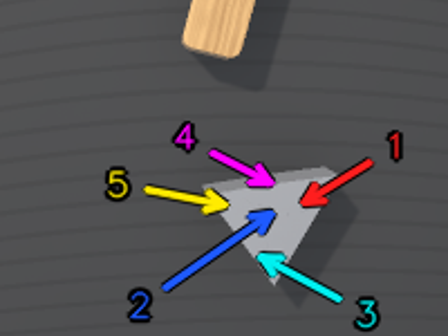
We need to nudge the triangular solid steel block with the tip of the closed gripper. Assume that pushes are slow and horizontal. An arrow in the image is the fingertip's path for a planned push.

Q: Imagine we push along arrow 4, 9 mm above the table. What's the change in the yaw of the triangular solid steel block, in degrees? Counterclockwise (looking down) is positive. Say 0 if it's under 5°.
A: -13
